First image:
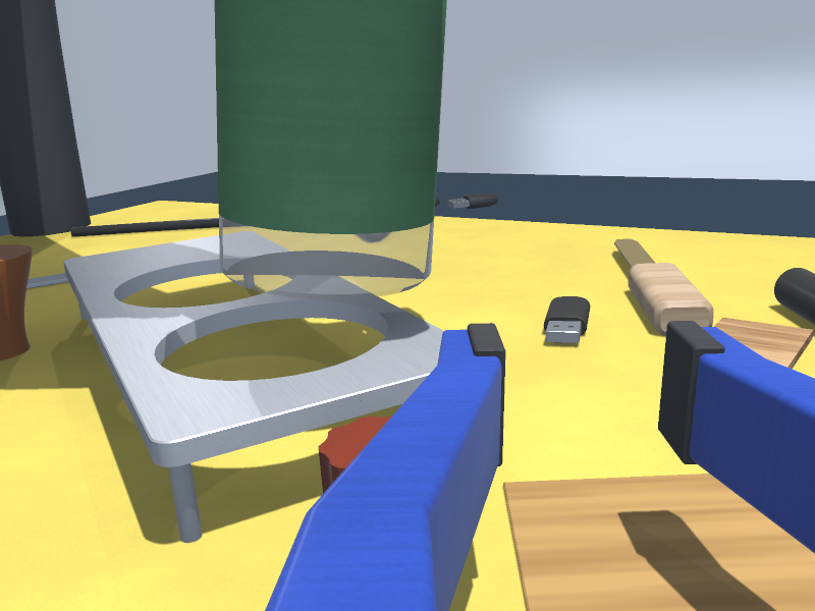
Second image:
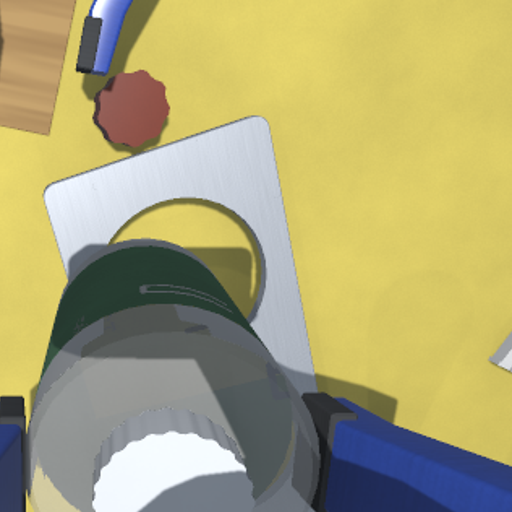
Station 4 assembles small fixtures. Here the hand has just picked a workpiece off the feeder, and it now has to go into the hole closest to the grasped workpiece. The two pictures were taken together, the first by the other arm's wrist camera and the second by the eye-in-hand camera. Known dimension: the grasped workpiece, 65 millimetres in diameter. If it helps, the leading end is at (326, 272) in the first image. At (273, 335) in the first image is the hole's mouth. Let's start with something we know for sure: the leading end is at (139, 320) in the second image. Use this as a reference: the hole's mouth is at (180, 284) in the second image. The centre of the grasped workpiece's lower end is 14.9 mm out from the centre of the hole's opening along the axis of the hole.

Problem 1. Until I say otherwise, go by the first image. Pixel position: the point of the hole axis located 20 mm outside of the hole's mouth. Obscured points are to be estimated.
(266, 271)

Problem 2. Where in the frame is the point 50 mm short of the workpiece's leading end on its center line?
(329, 107)

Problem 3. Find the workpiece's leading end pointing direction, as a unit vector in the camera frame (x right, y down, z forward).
[-0.05, 0.96, 0.28]

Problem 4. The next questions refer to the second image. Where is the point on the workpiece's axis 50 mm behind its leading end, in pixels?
(147, 363)

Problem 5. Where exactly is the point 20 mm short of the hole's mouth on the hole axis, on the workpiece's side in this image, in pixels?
(191, 296)

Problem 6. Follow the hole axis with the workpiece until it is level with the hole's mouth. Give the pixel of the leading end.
(134, 310)

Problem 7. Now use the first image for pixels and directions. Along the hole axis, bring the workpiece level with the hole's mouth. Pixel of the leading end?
(330, 317)

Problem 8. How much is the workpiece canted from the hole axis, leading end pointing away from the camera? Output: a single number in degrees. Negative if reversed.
0

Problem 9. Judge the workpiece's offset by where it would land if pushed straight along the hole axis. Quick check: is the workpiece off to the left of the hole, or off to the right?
It's off to the right.

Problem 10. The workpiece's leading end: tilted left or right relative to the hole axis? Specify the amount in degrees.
Left, 6°

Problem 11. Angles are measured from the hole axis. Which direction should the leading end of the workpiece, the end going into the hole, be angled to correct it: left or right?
right

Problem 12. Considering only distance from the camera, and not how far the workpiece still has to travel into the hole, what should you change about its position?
Move it closer to the camera

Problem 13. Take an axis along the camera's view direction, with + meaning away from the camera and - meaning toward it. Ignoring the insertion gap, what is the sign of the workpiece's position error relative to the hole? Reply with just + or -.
+
